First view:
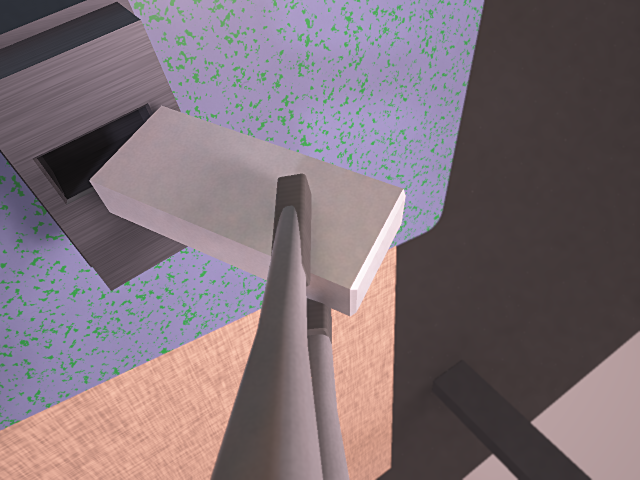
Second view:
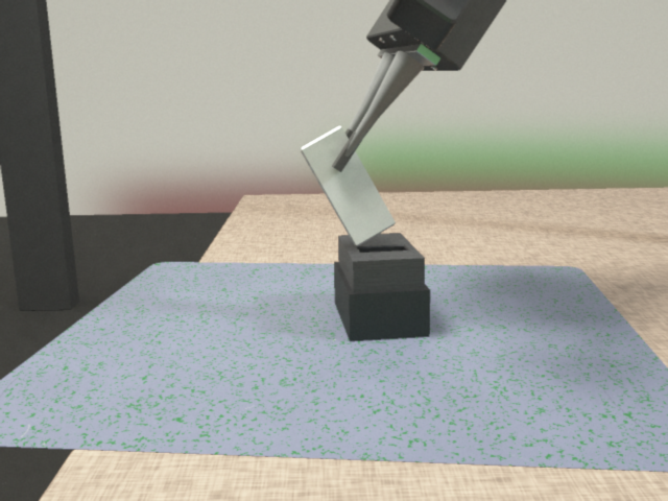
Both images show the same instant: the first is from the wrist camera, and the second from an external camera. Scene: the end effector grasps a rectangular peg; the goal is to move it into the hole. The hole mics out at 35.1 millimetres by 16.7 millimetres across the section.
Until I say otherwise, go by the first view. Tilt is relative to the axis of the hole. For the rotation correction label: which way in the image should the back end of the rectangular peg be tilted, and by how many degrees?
Left, 29°
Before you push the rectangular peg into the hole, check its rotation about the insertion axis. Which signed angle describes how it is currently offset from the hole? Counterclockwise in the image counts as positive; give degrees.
+2°
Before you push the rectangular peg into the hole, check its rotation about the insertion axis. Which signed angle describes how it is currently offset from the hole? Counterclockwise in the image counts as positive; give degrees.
+2°
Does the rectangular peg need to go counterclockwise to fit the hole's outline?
No
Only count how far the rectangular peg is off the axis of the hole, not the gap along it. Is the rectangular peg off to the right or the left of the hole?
It's off to the right.
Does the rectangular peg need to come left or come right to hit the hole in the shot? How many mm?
Left, 5 mm
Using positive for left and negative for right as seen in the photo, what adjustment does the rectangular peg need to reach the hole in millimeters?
+5 mm
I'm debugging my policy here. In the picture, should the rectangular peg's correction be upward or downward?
Downward
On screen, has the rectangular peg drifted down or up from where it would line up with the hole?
Up
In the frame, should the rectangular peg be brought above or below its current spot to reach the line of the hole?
Below
